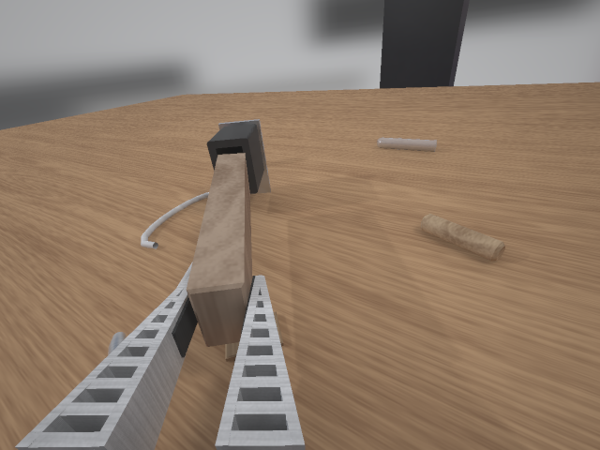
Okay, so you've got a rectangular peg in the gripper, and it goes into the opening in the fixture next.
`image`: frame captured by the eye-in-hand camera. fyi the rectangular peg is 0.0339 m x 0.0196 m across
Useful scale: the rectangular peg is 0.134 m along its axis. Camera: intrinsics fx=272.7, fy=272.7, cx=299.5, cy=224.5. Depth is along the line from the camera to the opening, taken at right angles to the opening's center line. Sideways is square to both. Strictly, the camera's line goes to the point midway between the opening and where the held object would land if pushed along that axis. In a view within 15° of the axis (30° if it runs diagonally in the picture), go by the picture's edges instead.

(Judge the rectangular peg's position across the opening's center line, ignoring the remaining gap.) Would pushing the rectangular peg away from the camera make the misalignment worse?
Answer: No
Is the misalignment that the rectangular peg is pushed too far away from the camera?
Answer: No
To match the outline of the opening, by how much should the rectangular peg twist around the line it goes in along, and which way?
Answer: Anticlockwise, 4°.
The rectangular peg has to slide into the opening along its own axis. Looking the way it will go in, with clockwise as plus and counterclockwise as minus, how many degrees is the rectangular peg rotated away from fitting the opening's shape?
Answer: +4°
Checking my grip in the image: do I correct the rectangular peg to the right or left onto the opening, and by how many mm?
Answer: Left, 3.0 mm
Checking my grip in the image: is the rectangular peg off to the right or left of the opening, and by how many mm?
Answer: Right, 3.0 mm
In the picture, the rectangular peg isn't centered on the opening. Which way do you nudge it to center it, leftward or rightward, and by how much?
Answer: Leftward, 3.0 mm
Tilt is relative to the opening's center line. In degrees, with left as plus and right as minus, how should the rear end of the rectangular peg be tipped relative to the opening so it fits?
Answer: +9°
